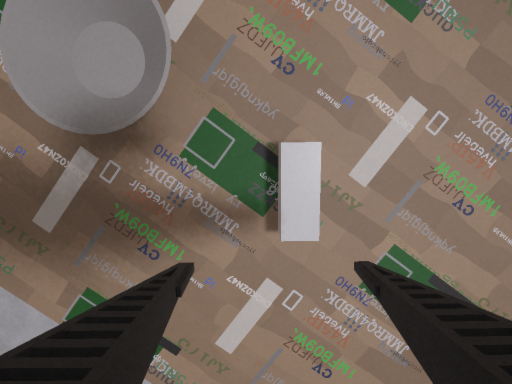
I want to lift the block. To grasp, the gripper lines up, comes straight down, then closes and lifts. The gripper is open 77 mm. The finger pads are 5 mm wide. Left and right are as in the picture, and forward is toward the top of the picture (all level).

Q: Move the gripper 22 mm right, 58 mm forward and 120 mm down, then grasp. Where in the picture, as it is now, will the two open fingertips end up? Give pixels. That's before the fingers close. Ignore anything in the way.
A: [247, 145] and [338, 144]

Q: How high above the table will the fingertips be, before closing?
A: 7 mm

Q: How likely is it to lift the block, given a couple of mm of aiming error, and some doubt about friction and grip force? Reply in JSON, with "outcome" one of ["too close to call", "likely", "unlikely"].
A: {"outcome": "likely"}
